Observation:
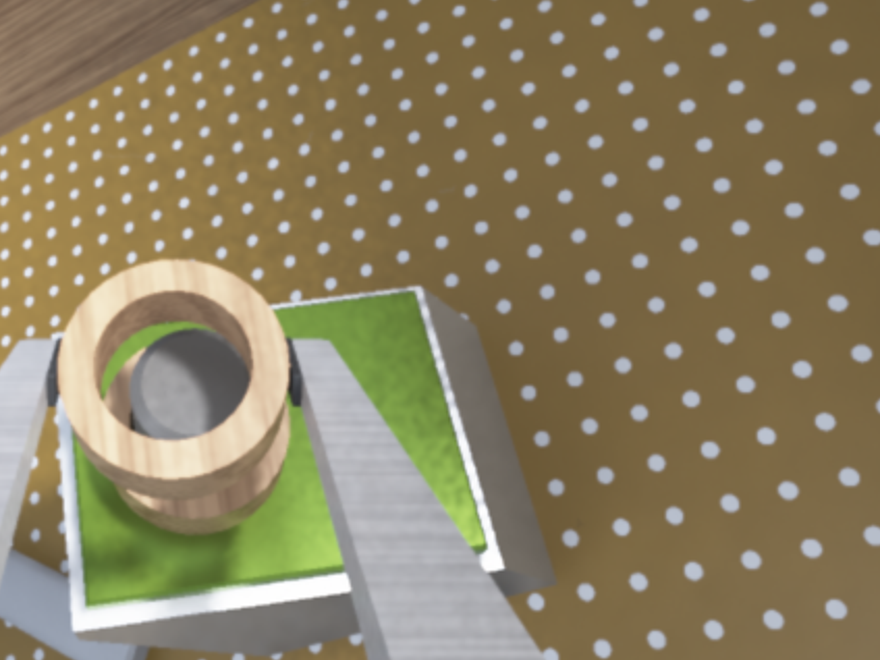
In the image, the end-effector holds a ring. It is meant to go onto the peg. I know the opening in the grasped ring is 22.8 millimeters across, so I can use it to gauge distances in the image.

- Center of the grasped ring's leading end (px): (176, 390)
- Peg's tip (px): (194, 383)
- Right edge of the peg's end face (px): (246, 381)
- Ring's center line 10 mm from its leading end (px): (173, 365)
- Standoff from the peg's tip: 8.0 mm
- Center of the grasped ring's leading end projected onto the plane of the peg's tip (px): (177, 409)

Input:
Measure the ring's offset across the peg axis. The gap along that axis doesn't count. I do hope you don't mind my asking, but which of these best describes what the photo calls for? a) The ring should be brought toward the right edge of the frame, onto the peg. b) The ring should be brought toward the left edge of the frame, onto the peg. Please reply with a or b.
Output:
a

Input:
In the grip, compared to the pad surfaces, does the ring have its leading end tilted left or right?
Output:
Right

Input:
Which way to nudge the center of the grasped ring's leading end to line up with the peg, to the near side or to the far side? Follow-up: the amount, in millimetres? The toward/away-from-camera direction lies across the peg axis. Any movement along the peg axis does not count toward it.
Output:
4.2 mm to the far side

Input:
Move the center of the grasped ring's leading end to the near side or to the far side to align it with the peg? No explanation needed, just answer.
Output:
Far side
